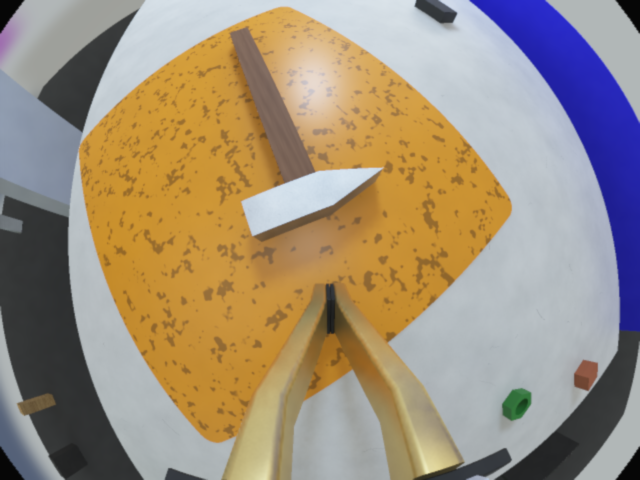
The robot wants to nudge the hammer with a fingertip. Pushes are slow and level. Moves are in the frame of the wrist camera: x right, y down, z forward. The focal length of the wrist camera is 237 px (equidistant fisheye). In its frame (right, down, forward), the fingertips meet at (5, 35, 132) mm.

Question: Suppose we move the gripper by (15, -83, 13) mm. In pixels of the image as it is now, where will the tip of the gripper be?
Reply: (351, 165)

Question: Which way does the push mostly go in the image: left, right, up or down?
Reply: up

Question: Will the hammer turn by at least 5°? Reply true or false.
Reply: true

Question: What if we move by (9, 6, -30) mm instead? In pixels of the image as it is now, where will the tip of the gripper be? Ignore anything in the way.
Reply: (352, 329)

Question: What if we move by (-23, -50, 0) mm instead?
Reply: (288, 213)

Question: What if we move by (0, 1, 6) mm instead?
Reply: (329, 300)

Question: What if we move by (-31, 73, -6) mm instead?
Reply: (281, 406)
